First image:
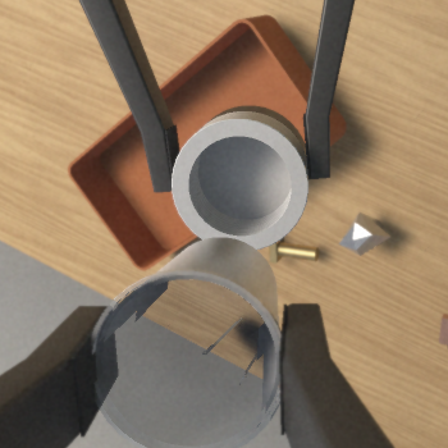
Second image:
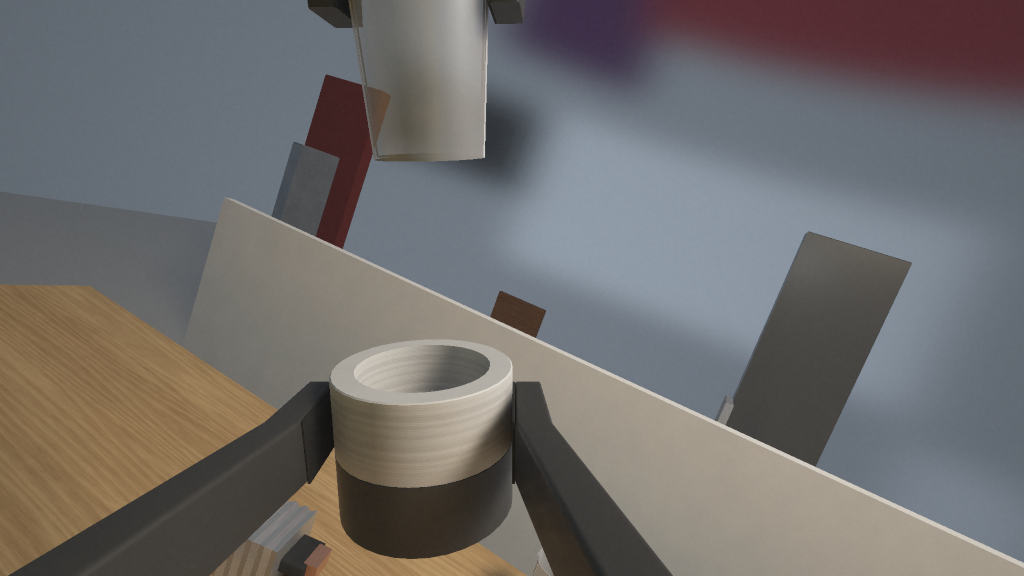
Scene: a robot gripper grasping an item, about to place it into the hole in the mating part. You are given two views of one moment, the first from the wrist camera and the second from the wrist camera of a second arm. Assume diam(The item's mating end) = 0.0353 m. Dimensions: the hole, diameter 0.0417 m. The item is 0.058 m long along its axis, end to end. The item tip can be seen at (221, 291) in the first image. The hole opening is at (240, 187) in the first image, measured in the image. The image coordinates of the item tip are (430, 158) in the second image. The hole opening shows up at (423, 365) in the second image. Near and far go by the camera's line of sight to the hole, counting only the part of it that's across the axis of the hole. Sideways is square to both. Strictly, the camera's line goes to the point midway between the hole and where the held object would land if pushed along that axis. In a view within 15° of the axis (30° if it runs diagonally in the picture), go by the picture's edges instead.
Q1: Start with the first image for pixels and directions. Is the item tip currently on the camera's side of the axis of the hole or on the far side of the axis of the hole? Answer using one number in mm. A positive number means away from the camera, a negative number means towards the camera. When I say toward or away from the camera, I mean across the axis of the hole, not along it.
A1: 17
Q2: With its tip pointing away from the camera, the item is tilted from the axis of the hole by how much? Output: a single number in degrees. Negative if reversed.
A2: 5.8
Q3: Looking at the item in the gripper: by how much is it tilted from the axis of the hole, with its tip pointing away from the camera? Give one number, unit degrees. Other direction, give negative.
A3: 5.8
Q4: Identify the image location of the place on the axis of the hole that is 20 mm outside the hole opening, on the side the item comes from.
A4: (234, 199)
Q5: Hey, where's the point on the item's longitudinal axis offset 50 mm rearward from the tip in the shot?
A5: (193, 354)
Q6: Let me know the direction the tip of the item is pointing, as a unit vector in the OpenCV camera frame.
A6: [-0.01, -0.14, 0.99]
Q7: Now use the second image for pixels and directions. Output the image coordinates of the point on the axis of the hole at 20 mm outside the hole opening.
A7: (421, 303)
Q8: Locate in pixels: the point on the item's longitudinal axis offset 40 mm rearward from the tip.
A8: (421, 19)
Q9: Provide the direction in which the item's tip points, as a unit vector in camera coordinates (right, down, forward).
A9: [0.02, 0.95, 0.30]
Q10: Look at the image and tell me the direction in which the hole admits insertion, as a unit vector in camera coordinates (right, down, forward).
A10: [0.00, 0.98, 0.20]
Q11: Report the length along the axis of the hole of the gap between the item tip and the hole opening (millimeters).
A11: 64 mm
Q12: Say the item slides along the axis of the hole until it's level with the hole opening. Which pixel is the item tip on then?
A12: (436, 347)
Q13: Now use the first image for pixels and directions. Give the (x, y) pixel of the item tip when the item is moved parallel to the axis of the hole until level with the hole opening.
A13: (242, 230)
